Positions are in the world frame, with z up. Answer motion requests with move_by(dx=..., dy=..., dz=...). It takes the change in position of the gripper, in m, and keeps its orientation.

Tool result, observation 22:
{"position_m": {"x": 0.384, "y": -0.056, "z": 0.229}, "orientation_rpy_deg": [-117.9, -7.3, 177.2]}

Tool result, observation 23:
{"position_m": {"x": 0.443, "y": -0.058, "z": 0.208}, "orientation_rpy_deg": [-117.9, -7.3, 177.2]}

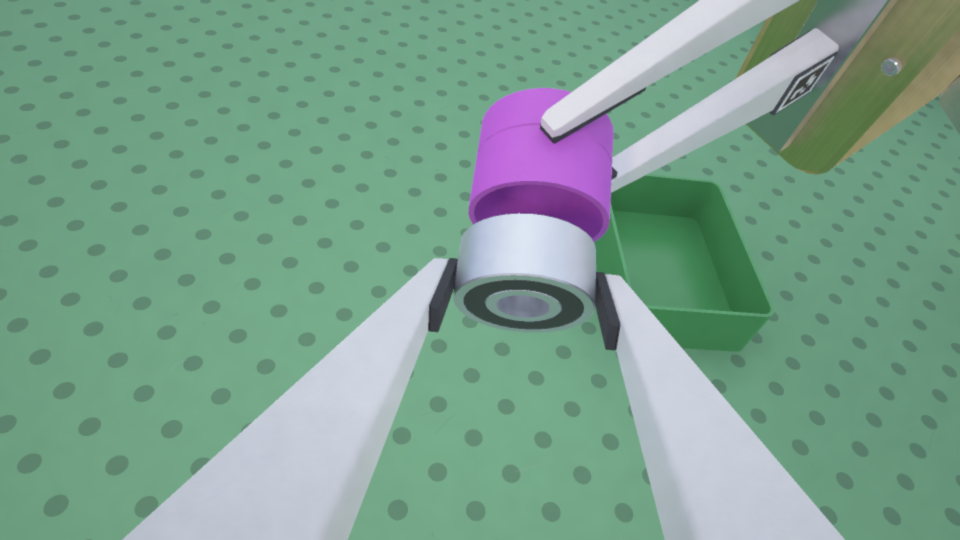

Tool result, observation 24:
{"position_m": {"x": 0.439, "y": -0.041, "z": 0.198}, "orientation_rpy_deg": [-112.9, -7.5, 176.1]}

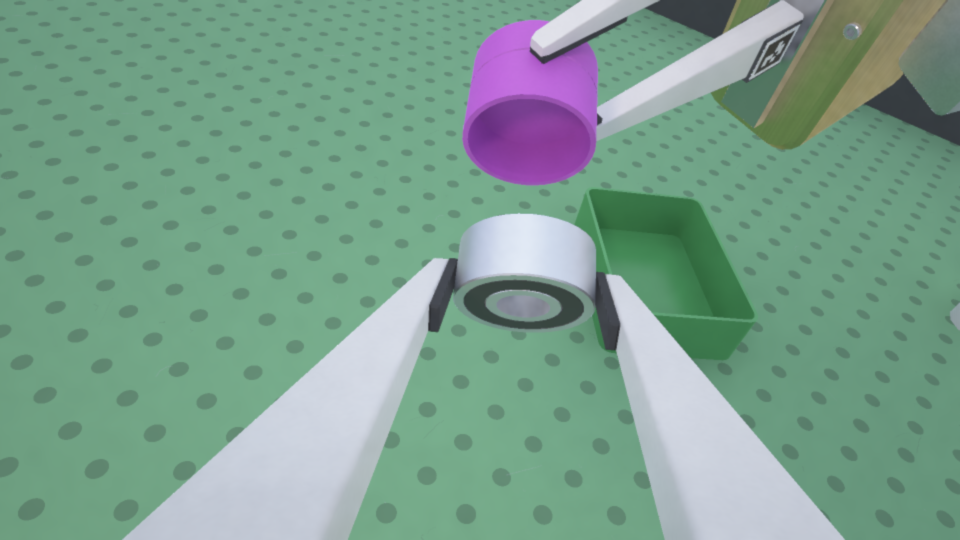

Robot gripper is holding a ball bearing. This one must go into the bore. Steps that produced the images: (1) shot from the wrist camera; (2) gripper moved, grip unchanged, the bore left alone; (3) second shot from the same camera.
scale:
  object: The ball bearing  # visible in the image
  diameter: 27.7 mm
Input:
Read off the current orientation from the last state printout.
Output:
[-112.9, -7.5, 176.1]
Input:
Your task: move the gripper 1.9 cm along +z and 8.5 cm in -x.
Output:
move_by(dx=-0.085, dy=0.000, dz=0.019)
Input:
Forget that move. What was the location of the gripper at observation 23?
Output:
{"x": 0.443, "y": -0.058, "z": 0.208}
